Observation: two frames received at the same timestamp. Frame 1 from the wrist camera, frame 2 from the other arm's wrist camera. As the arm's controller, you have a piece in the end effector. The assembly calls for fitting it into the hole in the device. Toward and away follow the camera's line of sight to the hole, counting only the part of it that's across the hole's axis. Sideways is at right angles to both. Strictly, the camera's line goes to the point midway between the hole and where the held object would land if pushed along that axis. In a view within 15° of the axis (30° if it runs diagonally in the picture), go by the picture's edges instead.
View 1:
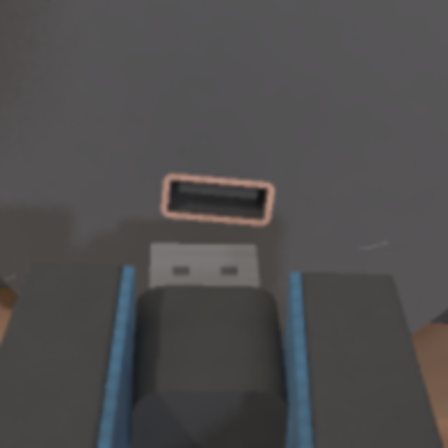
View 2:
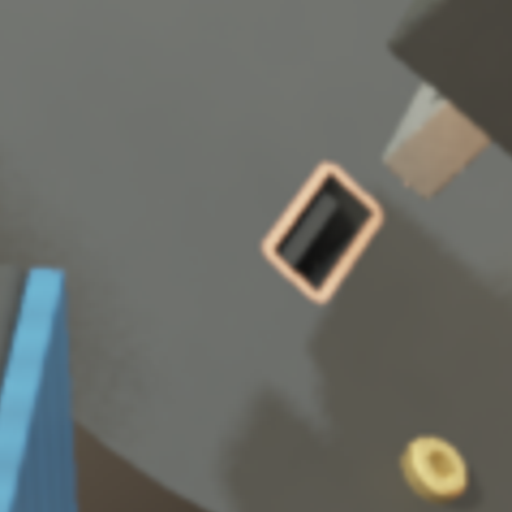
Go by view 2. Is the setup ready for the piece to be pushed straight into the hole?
No. Twist the piece 4 degrees clockwise, as seen from its back end. Move the piece 1.7 mm away from the camera. Then guide it straight in.

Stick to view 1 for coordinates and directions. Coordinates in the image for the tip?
(203, 259)

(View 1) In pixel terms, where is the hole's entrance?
(217, 199)

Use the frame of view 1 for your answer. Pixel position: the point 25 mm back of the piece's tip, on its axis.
(209, 399)

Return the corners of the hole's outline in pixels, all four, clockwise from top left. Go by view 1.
(169, 178), (269, 187), (264, 220), (166, 212)

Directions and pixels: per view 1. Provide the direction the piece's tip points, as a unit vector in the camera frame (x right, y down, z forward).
[-0.04, -0.58, 0.81]

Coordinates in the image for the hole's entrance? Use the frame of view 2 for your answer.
(323, 231)

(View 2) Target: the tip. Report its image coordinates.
(425, 139)

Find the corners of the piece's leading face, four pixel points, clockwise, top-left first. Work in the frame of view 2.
(425, 77), (470, 117), (426, 203), (379, 162)

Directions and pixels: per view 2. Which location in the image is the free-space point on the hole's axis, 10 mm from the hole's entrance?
(403, 157)

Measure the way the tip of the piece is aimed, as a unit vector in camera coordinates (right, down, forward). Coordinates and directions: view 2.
[-0.64, 0.53, 0.56]

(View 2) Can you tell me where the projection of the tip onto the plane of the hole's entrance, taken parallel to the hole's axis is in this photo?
(315, 243)

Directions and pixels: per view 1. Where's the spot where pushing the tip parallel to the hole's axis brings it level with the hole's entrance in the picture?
(203, 198)

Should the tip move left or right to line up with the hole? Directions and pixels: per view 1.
right

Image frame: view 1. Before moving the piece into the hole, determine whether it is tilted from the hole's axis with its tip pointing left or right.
left

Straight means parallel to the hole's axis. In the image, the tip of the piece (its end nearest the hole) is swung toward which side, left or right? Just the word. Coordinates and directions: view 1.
left
